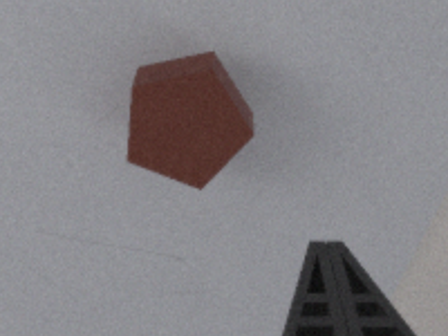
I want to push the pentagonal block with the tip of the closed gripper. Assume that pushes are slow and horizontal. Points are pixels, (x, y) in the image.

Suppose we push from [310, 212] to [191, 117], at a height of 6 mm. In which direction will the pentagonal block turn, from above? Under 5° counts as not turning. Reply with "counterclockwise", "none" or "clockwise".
none
